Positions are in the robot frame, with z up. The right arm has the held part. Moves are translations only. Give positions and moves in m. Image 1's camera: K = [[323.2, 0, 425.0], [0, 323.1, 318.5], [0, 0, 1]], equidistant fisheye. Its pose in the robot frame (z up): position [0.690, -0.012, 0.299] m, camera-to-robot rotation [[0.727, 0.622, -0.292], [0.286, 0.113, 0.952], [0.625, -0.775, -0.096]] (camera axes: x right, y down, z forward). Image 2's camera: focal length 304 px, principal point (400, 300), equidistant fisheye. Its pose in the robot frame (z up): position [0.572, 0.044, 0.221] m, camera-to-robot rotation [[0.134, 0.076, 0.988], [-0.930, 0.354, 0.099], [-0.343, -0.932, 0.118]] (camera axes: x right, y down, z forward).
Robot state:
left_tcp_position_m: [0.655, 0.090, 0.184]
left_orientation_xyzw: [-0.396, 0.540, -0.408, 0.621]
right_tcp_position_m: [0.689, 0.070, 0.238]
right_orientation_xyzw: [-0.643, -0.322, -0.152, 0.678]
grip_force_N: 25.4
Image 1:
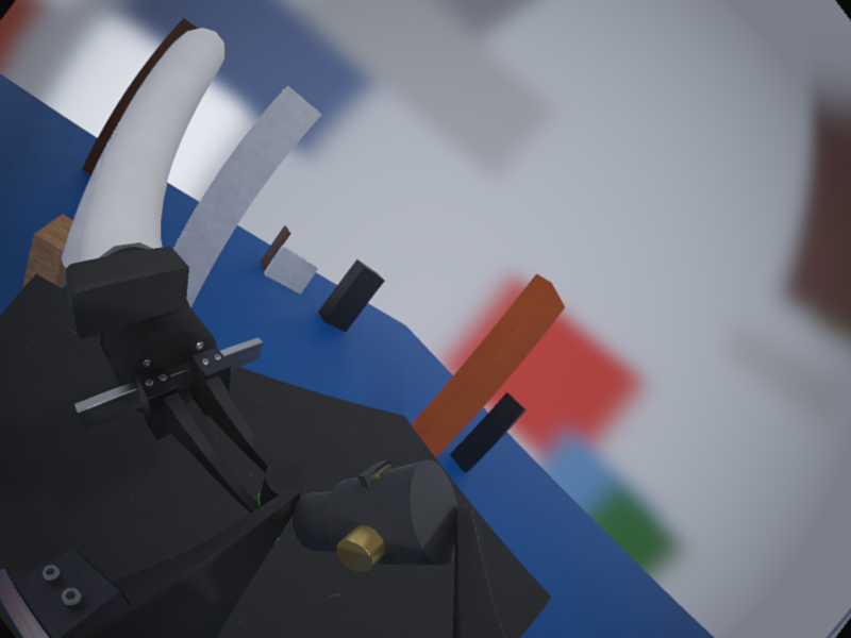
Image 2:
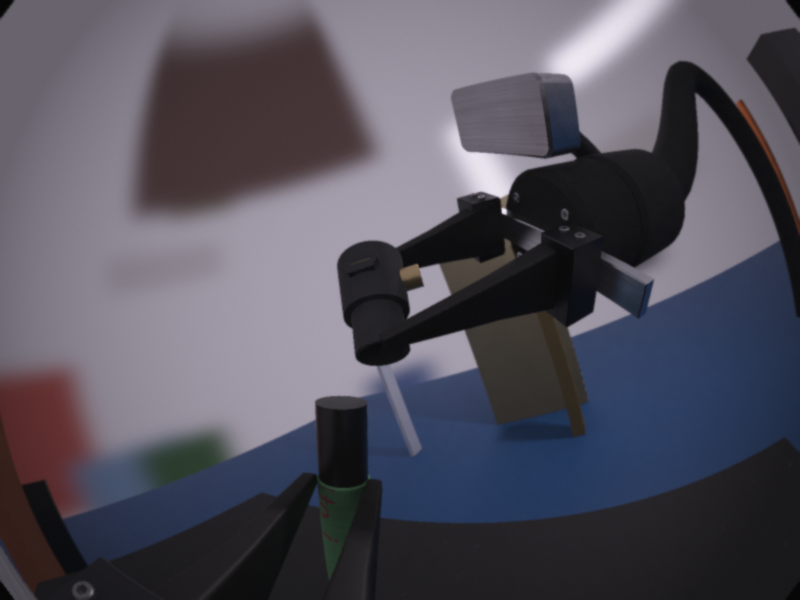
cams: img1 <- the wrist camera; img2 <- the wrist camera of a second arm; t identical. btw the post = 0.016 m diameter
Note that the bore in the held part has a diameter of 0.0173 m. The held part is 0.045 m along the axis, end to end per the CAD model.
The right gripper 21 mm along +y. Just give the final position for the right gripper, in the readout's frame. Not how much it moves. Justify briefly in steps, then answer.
Now at [0.689, 0.070, 0.238]
Move by [0.000, 0.021, 0.000]
x: 0.689 + 0.000 = 0.689
y: 0.070 + 0.021 = 0.091
z: 0.238 + 0.000 = 0.238
=> [0.689, 0.091, 0.238]
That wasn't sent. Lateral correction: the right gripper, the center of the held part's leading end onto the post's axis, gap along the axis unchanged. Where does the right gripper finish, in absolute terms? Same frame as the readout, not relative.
[0.667, 0.078, 0.241]
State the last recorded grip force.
25.4 N
